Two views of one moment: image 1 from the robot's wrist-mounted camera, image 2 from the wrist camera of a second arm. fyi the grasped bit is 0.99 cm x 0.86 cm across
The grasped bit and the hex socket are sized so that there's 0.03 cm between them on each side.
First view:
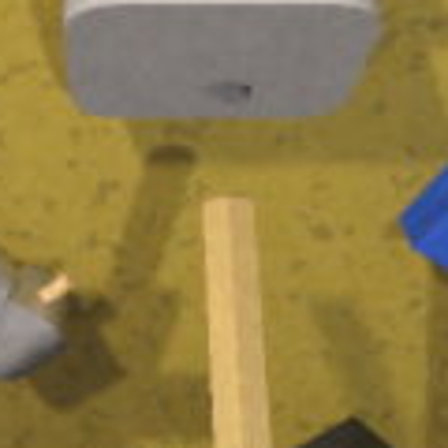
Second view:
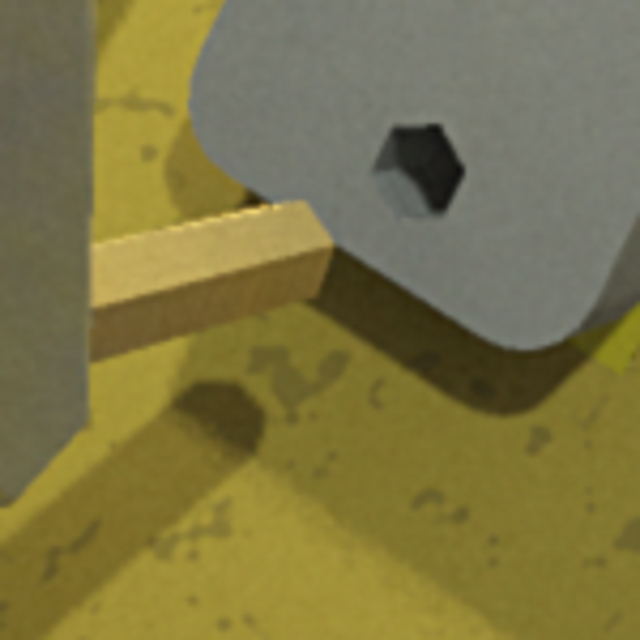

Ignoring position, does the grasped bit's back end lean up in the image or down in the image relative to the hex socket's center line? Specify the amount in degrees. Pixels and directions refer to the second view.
Down, 1°
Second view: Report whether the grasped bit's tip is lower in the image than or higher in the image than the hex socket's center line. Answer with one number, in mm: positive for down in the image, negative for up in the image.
4.6
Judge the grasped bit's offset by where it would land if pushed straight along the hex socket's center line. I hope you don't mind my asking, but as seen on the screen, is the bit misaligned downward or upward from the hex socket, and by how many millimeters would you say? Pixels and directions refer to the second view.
Downward, 4.6 mm
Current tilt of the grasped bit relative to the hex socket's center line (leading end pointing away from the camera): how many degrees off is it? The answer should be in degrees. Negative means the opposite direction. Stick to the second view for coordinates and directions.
0
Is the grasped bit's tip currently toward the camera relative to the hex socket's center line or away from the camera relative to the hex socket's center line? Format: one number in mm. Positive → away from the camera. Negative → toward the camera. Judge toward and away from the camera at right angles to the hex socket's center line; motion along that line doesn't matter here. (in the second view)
3.5
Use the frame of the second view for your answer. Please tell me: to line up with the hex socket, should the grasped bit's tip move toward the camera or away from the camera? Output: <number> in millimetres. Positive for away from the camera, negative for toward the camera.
-3.5
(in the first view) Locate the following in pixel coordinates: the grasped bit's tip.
[227, 202]
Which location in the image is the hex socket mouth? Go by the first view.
[224, 93]
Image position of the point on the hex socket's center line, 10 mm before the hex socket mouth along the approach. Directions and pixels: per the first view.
[227, 145]
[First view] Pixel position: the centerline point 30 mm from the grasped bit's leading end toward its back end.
[238, 380]
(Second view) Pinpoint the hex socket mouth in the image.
[417, 172]
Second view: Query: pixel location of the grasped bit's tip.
[290, 251]
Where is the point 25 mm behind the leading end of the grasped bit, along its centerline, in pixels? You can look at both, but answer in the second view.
[118, 295]
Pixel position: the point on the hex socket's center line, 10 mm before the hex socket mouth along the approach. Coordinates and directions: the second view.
[364, 183]
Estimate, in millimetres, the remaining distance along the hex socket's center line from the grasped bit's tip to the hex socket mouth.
18.3 mm
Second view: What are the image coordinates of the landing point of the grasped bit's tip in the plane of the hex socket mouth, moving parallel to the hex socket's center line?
[393, 226]
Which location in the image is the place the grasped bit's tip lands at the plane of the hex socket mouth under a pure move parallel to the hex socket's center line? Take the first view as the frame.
[222, 107]
